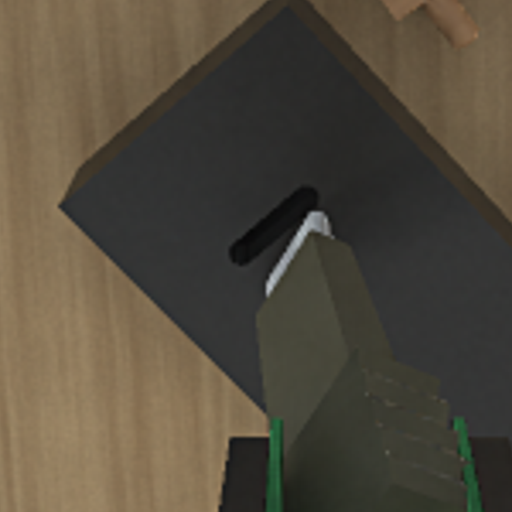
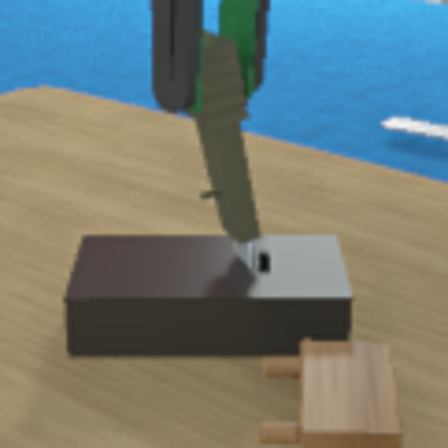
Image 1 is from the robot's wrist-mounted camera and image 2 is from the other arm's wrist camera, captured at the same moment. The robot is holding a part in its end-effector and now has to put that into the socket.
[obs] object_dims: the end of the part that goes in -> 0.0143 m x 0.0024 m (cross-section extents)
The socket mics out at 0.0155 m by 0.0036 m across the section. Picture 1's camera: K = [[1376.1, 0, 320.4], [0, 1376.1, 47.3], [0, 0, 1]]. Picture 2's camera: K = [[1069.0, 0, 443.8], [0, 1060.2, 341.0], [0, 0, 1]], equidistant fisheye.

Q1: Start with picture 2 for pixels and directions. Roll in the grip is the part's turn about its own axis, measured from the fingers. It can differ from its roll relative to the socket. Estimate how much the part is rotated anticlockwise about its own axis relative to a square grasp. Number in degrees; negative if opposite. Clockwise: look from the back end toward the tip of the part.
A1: -30
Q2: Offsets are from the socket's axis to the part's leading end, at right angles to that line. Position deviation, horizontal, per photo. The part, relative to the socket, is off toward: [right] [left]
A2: Left
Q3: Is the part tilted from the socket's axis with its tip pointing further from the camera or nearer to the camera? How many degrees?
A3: 0°
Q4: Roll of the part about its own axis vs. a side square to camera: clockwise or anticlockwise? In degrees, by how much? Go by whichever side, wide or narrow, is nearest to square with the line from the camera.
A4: Unclear from this view: somewhere between 7° clockwise and 26° anticlockwise. I'd look again from closer, or from another side.
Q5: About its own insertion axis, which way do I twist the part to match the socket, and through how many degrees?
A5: Clockwise, through 19 degrees.
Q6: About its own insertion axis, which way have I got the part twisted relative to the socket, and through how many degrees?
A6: Counterclockwise, through 19 degrees.
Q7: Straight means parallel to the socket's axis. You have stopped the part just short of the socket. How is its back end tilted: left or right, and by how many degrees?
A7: Left, 13°
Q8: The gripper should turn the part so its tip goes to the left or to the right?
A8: So the tip goes to the left.
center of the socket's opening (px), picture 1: (273, 225)
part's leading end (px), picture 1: (295, 251)
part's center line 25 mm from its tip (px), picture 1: (322, 361)
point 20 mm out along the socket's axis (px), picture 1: (268, 285)
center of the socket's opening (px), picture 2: (263, 262)
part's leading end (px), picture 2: (247, 258)
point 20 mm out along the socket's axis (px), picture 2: (265, 192)
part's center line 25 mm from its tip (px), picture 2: (227, 171)
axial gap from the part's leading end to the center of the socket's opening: 1 mm
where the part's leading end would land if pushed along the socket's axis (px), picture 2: (247, 262)
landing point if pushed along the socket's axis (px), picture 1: (295, 248)
